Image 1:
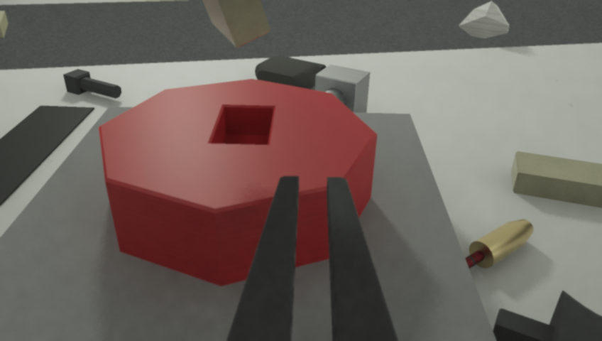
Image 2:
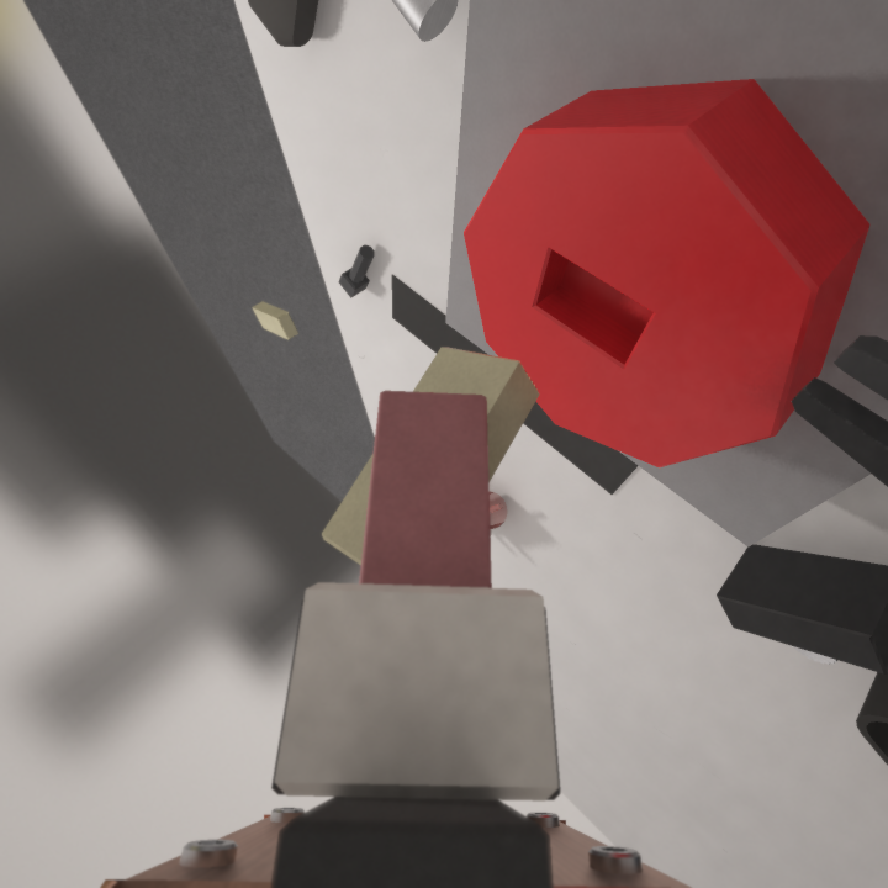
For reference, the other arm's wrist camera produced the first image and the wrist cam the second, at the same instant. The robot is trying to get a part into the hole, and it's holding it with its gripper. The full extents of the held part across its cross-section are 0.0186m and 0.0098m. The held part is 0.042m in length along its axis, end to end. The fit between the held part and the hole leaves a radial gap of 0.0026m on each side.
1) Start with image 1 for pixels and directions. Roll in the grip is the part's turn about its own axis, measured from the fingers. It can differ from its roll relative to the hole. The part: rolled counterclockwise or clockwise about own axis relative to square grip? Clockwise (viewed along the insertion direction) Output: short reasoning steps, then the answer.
Across its leading end, its midline runs from (226,35) to (254,21)
Square in the fingers, that would run from (225,32) to (256,25)
So it's rolled about 28° counterclockwise
Answer: counterclockwise
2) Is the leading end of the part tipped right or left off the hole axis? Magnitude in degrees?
right, 17°
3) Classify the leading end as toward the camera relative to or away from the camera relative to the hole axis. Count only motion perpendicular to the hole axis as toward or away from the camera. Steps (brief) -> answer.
Image 1: leading end at (240,28), hole at (244,123)
Image 2: leading end at (490,367), hole at (587,310)
Let g be the gap along the axis, d the offset away from image 1's camera, and s the offset to the right in image 1
s ≈ 0.2 mm
In image 1 it looks 24.7 mm out along the axis: 0.9 g + 0.44 d = 24.7
In image 2 it looks -3.7 mm across the axis (down is positive): -0.87 d - 0.49 s = -3.7
Solving: g = 25.4 mm, d = 4.1 mm
Answer: away
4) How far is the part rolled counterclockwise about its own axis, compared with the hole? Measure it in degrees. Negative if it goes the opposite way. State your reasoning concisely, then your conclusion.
Across its leading end, its midline runs from (226,35) to (254,21)
Matched to the hole, that would run from (225,32) to (256,24)
So it's rolled about 27° counterclockwise
Answer: 27
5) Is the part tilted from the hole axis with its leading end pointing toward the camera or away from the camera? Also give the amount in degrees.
away, 11°
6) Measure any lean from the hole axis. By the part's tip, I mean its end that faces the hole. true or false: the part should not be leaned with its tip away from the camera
true
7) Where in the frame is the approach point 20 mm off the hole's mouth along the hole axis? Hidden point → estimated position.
(241,54)
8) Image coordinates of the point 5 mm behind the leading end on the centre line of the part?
(234,11)
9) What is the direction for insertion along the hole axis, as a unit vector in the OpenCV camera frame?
[-0.02, 0.86, 0.51]
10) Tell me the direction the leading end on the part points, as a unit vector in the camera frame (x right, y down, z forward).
[0.25, 0.70, 0.66]
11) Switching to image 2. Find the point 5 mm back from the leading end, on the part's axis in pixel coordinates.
(477,388)
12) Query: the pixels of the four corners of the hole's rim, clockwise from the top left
(549,250), (651,314), (622,366), (534,306)
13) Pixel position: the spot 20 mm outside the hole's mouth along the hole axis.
(526,362)
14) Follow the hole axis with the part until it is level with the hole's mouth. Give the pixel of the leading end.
(571,300)
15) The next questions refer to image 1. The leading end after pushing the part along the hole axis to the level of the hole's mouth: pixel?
(244,117)
